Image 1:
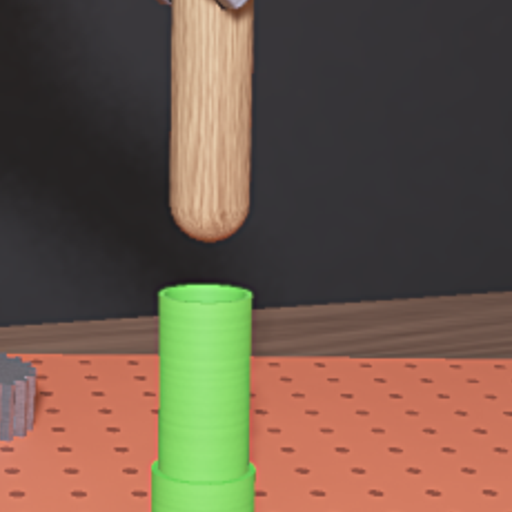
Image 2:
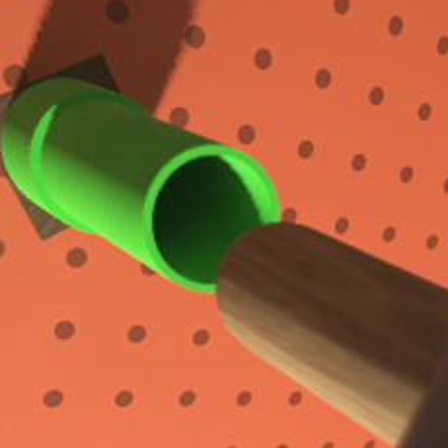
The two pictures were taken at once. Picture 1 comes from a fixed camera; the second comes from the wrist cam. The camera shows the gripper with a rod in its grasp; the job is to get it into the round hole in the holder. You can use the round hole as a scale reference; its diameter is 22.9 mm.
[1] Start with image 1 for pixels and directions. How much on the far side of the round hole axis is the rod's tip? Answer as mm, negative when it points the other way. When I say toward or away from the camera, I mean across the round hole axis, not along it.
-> -5
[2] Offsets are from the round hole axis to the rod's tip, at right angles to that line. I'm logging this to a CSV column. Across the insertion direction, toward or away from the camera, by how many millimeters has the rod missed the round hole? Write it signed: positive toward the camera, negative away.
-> 5
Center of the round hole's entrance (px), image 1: (205, 293)
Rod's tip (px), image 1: (209, 240)
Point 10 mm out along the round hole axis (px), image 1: (206, 258)
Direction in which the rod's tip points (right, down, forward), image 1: [0.00, 0.98, 0.20]
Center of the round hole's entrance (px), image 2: (214, 221)
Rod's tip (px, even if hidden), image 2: (252, 273)
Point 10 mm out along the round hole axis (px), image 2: (242, 235)
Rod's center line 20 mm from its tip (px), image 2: (317, 309)
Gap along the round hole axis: 16 mm
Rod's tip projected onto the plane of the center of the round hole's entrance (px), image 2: (208, 248)
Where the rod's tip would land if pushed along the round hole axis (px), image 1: (208, 297)
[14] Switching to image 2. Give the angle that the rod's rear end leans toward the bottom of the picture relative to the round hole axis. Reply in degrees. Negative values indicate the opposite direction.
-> 0
